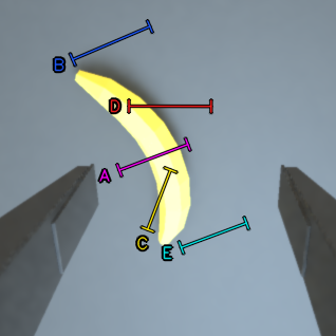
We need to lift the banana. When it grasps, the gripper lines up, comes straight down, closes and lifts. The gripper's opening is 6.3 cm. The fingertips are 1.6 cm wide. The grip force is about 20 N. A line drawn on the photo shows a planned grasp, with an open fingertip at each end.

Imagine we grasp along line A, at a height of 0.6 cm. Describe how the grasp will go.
It's held firmly, and lifts cleanly.
